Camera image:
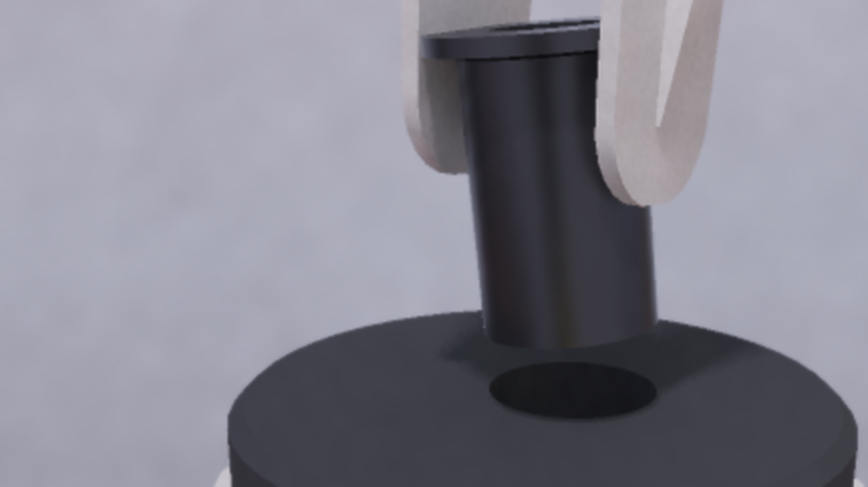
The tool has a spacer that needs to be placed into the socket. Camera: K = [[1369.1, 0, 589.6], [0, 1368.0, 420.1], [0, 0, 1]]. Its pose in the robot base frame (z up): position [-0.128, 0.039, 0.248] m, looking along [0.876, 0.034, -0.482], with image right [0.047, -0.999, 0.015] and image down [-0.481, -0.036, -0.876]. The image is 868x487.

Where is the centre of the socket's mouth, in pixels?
(573, 388)

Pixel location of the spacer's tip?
(571, 324)

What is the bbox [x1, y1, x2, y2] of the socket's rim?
[489, 362, 656, 418]

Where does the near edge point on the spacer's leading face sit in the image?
(570, 348)

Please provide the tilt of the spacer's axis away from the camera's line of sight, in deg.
75.2°

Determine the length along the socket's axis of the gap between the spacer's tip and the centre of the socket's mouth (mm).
10 mm

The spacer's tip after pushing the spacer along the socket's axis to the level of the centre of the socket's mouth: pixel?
(569, 404)

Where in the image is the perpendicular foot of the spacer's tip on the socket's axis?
(575, 310)

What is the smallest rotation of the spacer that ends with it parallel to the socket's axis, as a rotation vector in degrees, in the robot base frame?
[6, -2, -1]

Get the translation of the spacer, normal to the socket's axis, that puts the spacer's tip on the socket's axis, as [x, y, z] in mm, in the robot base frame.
[5.3, -0.2, -0.7]

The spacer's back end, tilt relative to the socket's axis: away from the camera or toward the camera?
away

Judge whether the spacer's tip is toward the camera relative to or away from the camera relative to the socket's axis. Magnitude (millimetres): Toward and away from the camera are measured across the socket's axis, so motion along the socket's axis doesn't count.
toward, 5 mm

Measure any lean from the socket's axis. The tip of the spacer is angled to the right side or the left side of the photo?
It is angled to the right side.

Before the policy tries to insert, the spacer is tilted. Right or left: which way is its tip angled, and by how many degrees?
Right, 6.1 degrees
